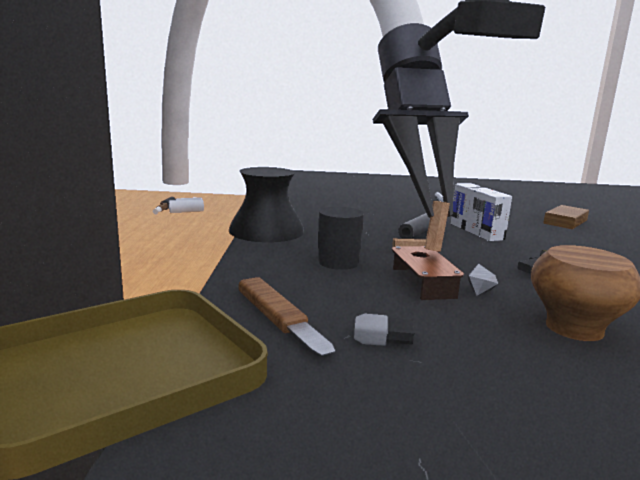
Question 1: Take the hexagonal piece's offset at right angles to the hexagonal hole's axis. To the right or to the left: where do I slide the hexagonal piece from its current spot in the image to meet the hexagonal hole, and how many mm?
To the left, 10.4 mm
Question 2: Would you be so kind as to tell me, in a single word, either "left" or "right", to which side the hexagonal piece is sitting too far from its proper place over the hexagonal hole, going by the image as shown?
right
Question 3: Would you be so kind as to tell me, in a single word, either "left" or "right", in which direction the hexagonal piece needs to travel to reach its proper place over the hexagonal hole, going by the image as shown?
left
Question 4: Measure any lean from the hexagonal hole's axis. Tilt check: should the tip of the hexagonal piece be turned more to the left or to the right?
right
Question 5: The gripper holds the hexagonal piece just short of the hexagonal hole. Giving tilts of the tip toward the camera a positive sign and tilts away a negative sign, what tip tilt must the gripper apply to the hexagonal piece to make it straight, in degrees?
-12°
